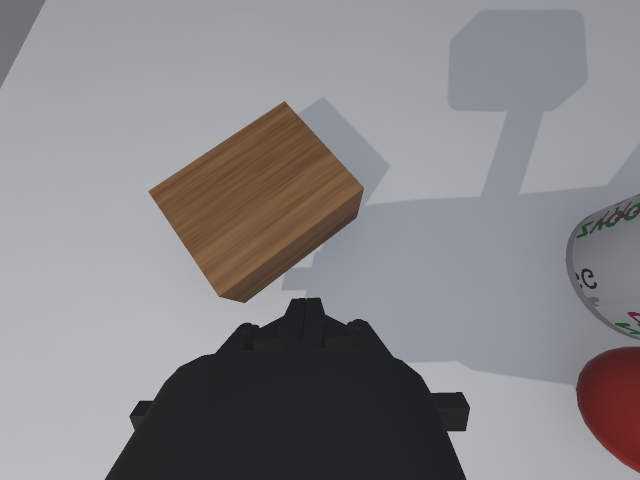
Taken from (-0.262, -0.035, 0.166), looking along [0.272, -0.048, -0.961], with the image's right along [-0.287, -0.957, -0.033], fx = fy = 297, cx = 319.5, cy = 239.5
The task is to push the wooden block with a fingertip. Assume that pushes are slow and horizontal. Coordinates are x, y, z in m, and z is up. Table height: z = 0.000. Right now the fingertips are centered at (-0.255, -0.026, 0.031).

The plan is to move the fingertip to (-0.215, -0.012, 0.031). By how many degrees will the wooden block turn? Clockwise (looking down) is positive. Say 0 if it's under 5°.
16

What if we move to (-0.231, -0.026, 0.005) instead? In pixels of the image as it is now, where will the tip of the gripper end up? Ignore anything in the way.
(298, 273)

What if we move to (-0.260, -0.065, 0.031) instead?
(393, 299)

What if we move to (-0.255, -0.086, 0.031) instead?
(434, 275)

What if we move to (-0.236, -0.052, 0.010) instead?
(346, 266)

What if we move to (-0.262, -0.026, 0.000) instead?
(315, 329)
